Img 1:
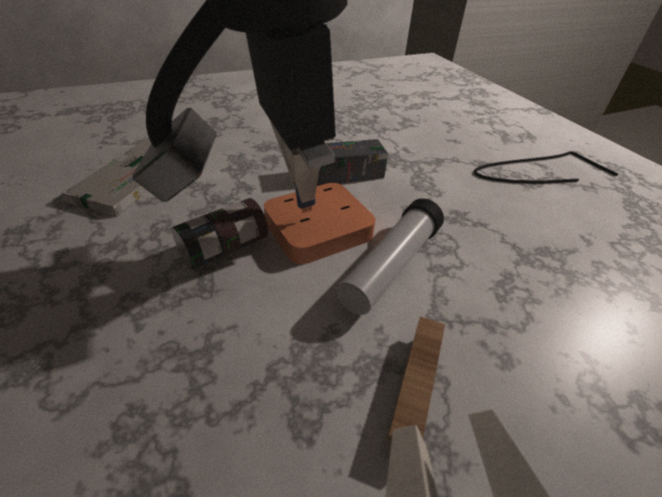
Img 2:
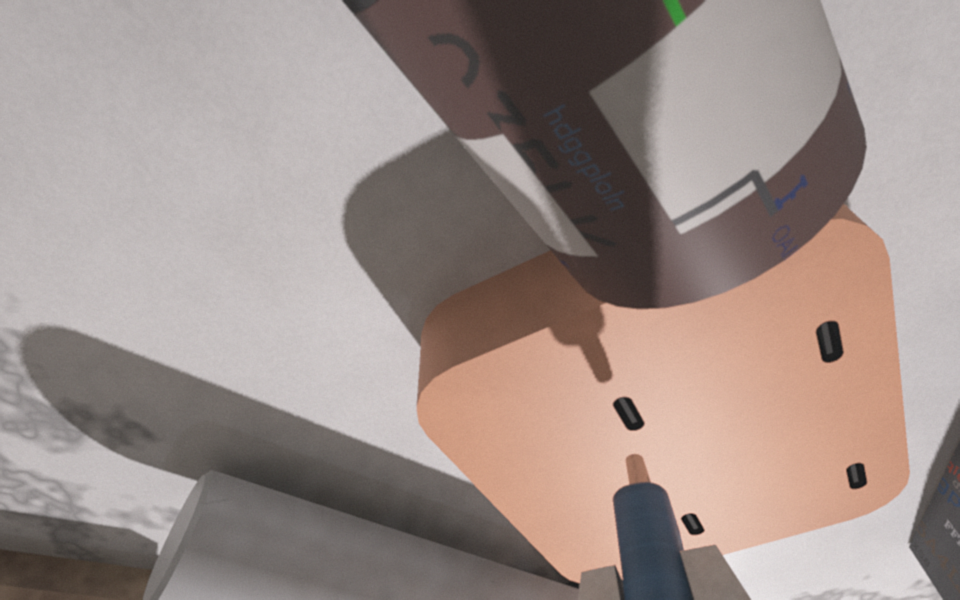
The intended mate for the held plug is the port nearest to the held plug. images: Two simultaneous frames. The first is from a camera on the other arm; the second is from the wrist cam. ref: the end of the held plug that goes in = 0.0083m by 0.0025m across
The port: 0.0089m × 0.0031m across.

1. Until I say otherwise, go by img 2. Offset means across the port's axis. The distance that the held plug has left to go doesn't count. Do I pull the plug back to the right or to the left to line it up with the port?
right

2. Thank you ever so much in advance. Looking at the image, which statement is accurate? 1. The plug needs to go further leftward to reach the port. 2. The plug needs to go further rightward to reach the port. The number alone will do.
2

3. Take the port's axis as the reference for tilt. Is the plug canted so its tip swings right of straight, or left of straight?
Right

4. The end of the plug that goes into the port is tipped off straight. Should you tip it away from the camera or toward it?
toward

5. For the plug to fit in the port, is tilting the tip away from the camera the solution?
No

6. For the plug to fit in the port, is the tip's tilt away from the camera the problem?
Yes

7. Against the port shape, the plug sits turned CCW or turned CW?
CW

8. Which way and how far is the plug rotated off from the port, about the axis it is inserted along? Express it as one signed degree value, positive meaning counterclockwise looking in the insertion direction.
-7.1°

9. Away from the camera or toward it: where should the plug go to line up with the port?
Toward it
